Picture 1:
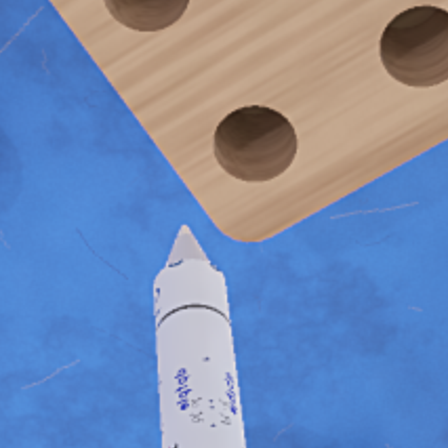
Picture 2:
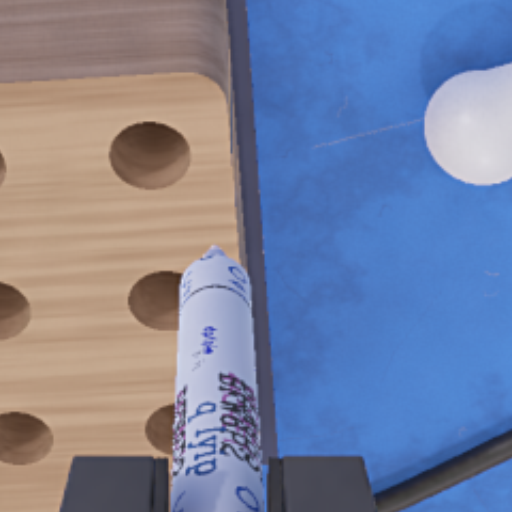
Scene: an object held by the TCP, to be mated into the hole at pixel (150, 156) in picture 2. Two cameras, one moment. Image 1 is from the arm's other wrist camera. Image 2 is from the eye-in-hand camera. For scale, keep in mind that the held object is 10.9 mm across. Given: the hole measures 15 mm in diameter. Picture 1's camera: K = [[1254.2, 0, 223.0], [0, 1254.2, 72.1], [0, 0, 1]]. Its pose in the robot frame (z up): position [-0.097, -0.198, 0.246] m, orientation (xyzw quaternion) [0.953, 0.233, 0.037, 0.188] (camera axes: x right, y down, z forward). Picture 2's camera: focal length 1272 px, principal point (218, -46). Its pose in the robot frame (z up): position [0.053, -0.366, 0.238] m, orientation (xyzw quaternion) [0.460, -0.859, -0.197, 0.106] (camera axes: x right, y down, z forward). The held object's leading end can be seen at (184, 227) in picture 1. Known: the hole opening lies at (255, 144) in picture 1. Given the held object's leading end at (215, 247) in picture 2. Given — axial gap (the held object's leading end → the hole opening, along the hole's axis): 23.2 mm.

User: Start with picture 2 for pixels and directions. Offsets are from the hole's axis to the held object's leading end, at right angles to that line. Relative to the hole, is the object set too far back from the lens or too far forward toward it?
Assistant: Too far back from the lens, 1.6 mm.
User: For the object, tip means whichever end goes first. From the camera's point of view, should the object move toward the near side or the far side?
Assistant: Toward the near side.
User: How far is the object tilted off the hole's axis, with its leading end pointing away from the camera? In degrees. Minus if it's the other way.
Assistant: 13
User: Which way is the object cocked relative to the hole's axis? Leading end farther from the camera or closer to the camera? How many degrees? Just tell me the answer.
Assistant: 13 deg farther
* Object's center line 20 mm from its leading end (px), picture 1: (192, 316)
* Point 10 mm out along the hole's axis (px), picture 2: (147, 189)
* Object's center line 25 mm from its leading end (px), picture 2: (215, 324)
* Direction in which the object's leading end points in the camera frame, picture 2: [-0.01, -0.23, 0.97]
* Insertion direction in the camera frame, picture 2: [0.00, -0.44, 0.90]
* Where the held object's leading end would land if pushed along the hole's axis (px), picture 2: (215, 166)
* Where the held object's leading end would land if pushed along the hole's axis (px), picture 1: (190, 163)
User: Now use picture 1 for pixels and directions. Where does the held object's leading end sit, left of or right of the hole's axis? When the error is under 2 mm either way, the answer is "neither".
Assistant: Left
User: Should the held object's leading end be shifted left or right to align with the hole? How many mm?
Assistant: 11.3 mm right
